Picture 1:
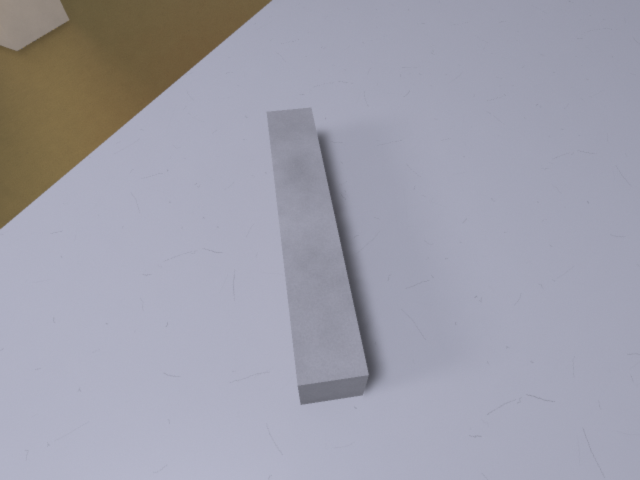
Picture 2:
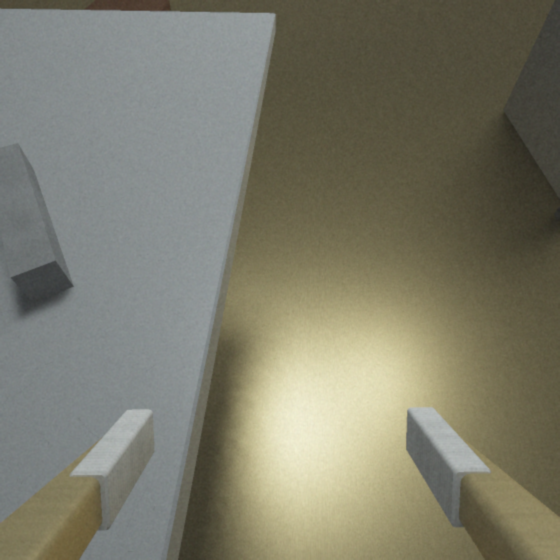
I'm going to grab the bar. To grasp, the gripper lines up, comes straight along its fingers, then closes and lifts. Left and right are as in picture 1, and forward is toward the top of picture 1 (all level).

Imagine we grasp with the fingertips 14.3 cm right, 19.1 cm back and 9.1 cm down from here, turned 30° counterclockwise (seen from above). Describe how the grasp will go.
A finger hits the bar on the way in.
